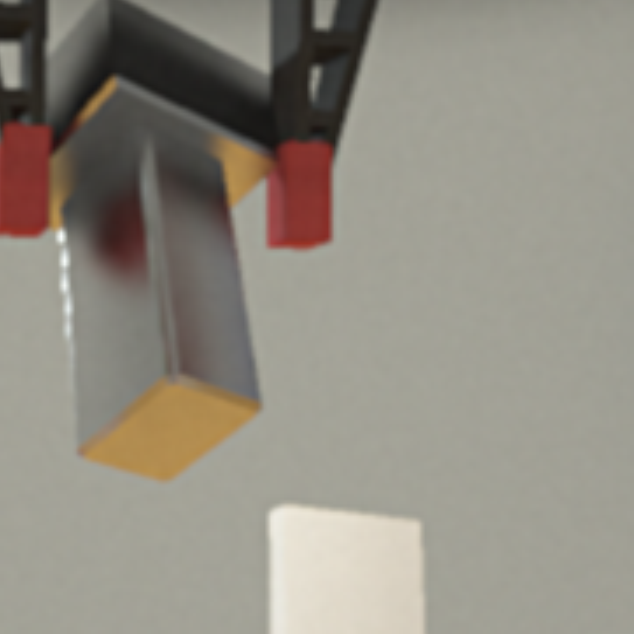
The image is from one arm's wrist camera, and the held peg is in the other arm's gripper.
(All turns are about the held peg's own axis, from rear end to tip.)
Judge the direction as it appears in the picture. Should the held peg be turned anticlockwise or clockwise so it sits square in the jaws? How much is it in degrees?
Anticlockwise, 25°
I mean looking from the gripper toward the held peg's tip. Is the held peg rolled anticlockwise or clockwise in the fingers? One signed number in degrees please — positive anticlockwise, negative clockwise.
25
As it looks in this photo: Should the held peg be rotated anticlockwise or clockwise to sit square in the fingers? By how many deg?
Anticlockwise, 25°
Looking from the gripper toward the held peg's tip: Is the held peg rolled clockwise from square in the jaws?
No
